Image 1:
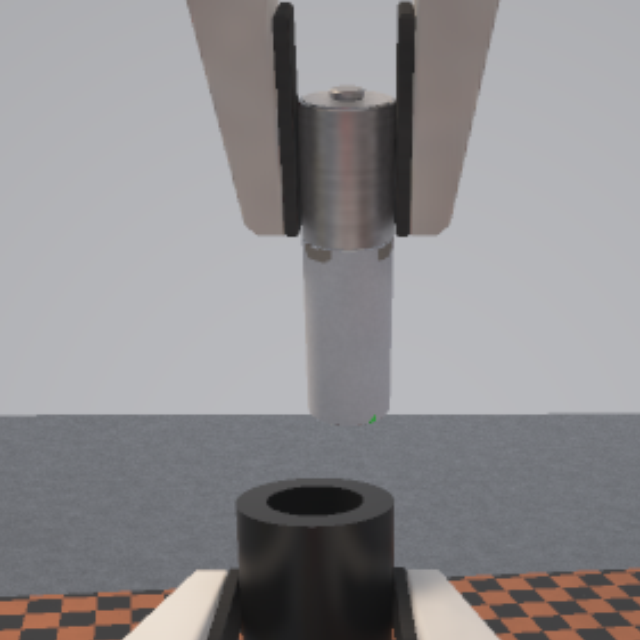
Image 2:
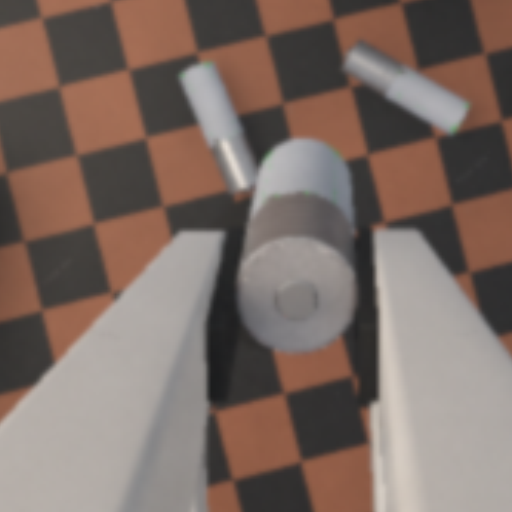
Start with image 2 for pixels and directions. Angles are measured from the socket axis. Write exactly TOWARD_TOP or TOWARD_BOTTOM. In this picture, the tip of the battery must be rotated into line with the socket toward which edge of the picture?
TOWARD_BOTTOM

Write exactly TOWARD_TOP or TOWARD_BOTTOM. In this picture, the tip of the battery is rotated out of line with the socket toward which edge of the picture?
TOWARD_TOP

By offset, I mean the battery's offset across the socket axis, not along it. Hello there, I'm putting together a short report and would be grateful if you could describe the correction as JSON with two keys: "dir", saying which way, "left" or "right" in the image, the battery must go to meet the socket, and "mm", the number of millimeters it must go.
{"dir": "left", "mm": 5.2}

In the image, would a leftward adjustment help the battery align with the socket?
Yes

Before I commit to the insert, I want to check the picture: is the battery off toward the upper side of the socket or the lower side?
It's off toward the upper side in the picture.

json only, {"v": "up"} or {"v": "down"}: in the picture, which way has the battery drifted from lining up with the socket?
{"v": "up"}

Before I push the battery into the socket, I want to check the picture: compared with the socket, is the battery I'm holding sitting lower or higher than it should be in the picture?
higher
